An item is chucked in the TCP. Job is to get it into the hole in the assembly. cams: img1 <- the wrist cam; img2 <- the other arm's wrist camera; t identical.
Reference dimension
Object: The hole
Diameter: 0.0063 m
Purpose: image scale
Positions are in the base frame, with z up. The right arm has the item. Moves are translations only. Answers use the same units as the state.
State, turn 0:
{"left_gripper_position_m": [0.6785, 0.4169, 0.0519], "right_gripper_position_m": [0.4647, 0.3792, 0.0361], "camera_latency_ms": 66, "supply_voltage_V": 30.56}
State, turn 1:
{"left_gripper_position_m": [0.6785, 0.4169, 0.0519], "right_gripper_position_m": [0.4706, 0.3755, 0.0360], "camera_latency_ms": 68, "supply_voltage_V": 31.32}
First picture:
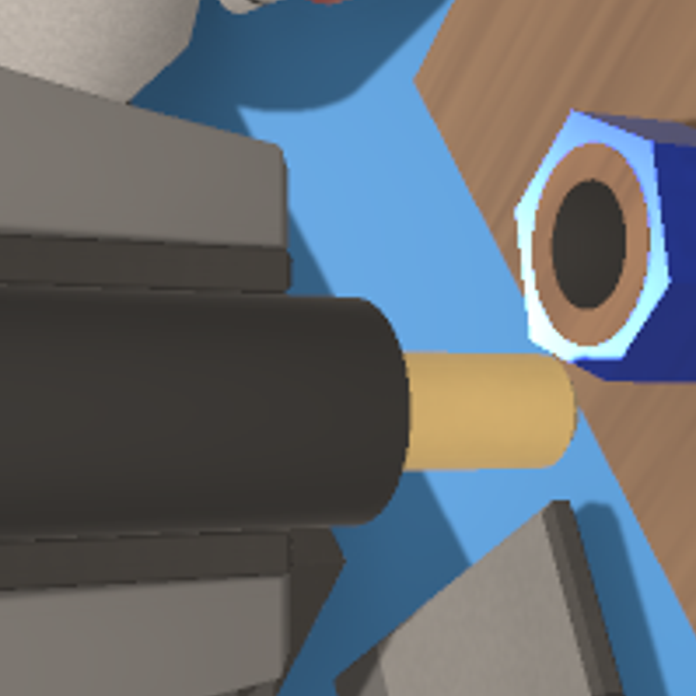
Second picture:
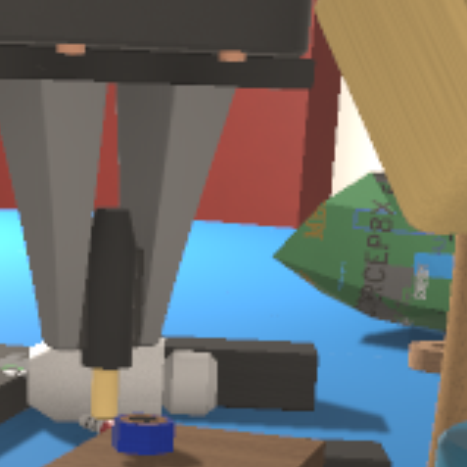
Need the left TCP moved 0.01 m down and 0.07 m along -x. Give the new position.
[0.6085, 0.4169, 0.0419]
